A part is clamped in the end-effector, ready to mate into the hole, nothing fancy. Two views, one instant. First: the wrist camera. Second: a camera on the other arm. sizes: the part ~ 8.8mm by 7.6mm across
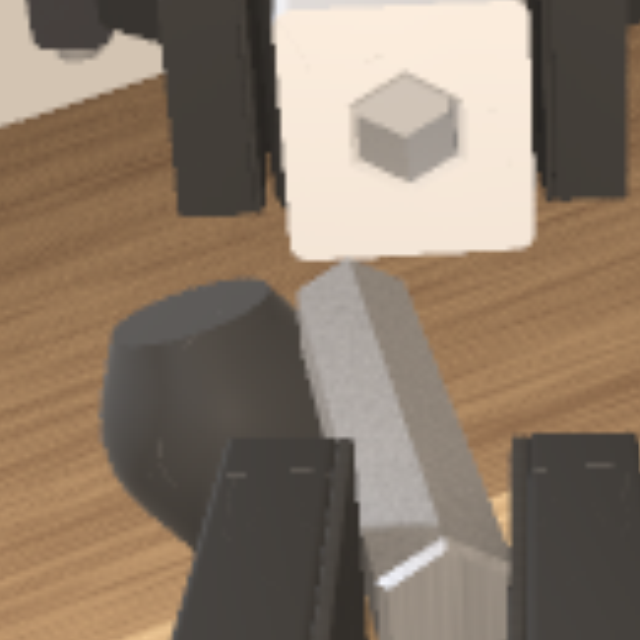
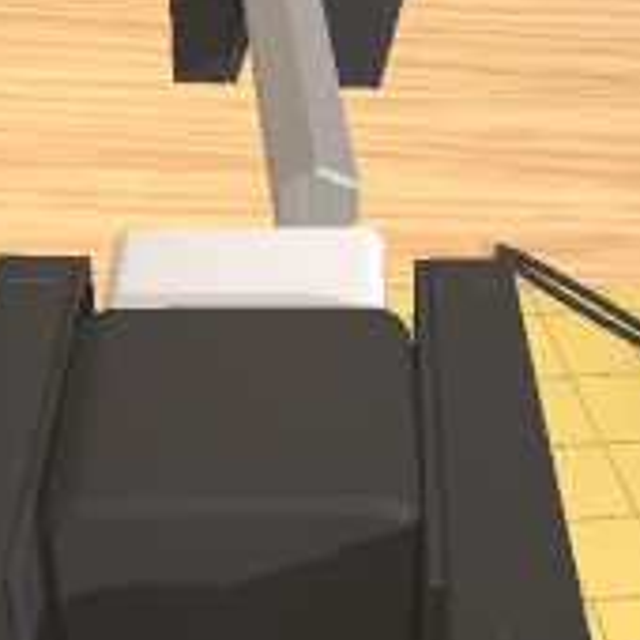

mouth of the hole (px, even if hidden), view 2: [251, 345]
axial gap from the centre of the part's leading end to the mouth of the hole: 25 mm
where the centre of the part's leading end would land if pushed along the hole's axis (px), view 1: [345, 175]
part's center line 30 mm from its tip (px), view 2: [287, 34]
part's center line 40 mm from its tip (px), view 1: [432, 563]
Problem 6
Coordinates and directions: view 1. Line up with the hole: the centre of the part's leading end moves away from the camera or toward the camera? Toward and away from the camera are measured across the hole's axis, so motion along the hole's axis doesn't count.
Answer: toward
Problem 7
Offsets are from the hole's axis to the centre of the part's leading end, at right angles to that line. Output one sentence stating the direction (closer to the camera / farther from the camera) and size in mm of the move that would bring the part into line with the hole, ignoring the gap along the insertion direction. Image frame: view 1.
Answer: Move it 3 mm closer to the camera.
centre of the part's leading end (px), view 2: [317, 208]
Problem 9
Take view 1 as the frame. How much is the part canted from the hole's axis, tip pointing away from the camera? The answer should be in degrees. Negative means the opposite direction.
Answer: 5
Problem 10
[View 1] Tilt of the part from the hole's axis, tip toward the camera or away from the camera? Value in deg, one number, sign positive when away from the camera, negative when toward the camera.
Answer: 5
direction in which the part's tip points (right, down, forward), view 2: [0.11, 0.62, -0.78]
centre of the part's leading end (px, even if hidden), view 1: [351, 312]
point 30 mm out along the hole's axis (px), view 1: [424, 295]
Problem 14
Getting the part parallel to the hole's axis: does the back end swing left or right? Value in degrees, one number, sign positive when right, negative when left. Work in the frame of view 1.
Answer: -6
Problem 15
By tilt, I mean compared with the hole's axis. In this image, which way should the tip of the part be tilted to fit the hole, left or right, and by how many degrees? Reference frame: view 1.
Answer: Right, 6 degrees
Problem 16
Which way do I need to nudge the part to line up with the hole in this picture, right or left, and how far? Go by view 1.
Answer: Right, 5 mm
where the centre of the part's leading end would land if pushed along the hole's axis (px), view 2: [318, 379]
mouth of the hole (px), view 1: [407, 133]
